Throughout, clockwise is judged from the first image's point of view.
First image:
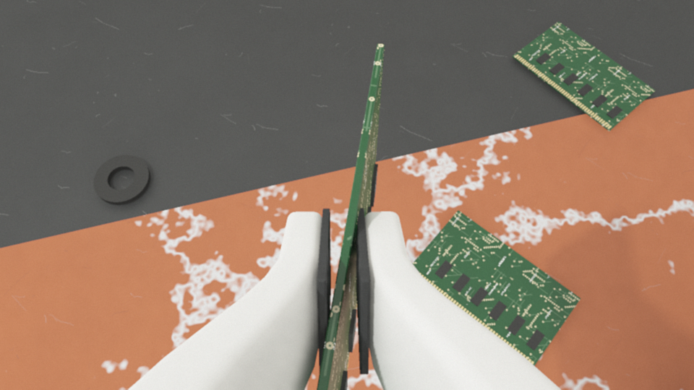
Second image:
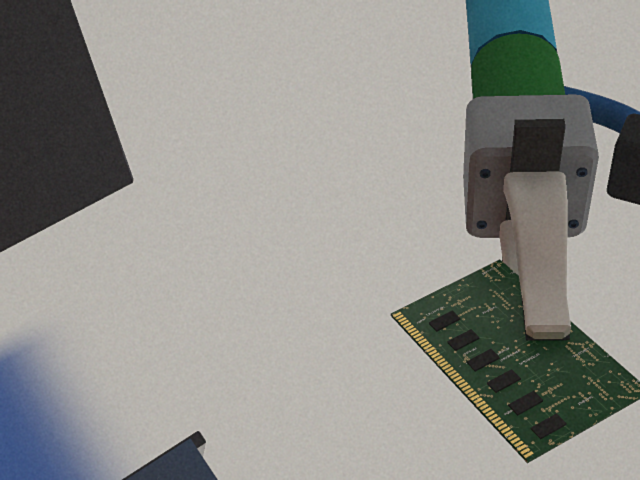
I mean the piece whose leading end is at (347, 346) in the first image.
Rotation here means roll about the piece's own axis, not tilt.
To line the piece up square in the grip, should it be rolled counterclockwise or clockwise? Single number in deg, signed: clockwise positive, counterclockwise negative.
-9
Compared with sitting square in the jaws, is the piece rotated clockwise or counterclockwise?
Clockwise
